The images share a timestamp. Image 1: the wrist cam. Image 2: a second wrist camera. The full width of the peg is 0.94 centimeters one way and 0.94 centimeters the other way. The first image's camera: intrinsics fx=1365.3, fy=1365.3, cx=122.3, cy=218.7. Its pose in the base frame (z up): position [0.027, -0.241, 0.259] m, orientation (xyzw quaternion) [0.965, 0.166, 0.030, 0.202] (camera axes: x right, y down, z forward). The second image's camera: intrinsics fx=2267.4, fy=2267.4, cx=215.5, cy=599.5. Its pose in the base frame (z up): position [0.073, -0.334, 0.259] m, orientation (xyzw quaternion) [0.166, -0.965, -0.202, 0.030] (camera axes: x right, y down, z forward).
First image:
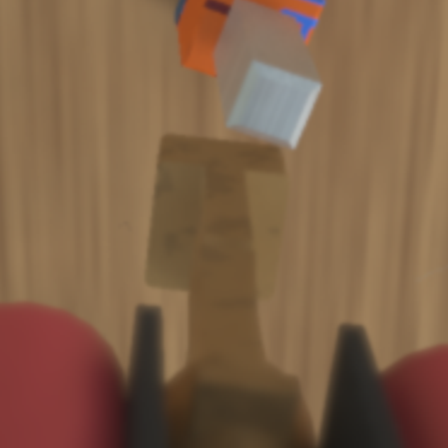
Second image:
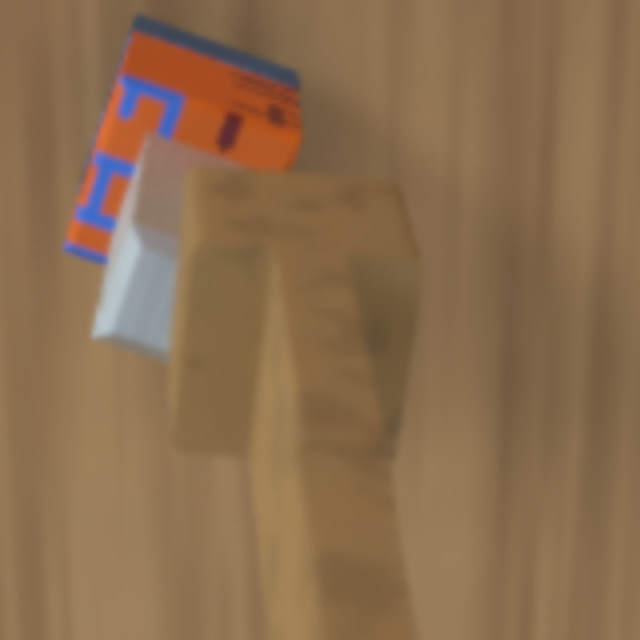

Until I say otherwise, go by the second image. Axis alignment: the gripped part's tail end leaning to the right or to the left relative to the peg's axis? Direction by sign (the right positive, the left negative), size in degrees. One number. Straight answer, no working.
3

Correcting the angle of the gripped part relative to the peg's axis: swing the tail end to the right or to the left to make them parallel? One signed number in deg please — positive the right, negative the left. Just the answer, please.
-3

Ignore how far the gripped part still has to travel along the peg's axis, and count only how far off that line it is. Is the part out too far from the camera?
No

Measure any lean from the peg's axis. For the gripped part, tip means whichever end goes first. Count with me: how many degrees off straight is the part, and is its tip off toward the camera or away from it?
7 degrees, toward the camera.

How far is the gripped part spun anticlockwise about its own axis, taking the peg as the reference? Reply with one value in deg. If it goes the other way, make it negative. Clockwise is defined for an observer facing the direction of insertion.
14

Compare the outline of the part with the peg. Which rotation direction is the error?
Counterclockwise
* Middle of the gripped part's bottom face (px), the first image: (214, 198)
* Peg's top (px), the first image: (274, 108)
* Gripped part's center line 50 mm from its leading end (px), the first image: (221, 357)
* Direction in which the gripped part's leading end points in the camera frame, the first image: [0.05, -0.28, 0.96]
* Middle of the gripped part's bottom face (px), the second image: (283, 272)
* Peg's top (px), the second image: (170, 305)
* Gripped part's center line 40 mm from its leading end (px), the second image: (328, 567)
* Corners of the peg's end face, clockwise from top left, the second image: (141, 247), (229, 278), (199, 362), (111, 332)
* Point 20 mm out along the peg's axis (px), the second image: (161, 390)
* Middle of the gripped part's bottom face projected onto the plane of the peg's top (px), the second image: (279, 221)
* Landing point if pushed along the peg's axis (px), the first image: (209, 156)

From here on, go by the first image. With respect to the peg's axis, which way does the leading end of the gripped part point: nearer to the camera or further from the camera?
Further

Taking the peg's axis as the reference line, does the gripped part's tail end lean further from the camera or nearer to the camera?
Nearer

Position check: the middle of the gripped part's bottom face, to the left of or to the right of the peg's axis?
Left

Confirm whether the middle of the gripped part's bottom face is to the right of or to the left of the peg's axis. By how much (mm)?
Left, 9 mm
